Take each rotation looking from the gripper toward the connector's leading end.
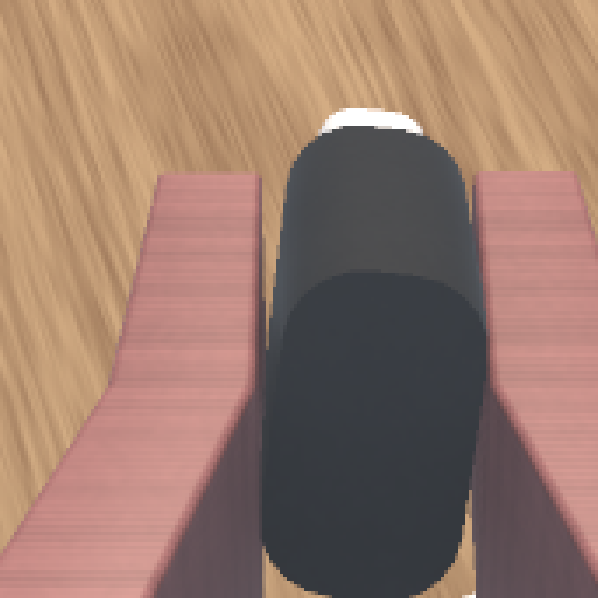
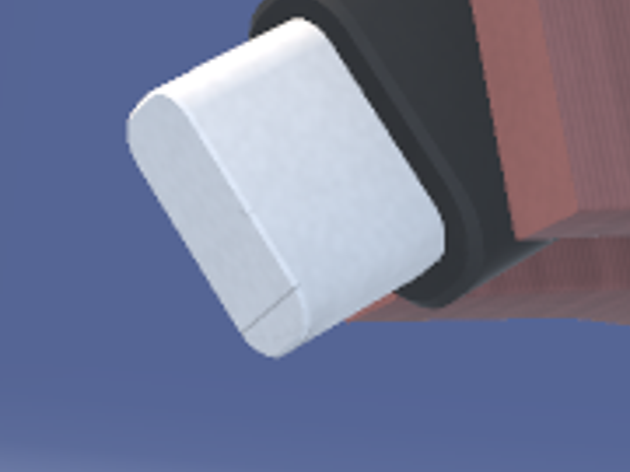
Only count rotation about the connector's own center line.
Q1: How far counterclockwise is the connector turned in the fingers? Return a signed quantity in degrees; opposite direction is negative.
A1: -7
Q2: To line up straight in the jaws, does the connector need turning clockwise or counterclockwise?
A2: counterclockwise
